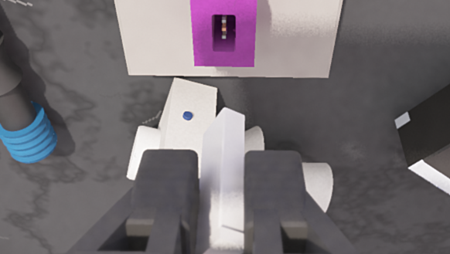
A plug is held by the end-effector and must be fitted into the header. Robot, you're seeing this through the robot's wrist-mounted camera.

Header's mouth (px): (223, 33)
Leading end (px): (223, 124)
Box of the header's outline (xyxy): [211, 14, 235, 52]
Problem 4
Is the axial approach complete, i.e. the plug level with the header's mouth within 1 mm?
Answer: No
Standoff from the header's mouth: 19.3 mm
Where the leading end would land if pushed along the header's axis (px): (226, 60)
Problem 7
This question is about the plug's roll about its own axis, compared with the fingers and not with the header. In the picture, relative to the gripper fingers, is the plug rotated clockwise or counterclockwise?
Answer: It's rotated clockwise.
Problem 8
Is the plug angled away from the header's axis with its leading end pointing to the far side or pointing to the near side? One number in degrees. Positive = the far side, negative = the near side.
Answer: 0.0
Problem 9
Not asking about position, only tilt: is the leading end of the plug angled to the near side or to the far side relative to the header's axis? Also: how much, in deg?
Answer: 0.0°
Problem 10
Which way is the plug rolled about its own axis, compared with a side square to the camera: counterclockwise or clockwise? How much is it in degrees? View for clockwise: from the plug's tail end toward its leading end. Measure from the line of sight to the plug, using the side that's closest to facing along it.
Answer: 27.0° clockwise
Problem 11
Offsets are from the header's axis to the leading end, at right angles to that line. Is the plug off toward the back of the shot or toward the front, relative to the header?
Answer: Toward the back
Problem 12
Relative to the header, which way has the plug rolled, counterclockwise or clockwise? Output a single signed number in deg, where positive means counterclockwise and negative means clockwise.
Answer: -29.2
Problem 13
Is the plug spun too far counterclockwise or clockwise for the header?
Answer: Clockwise
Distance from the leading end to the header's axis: 7.1 mm
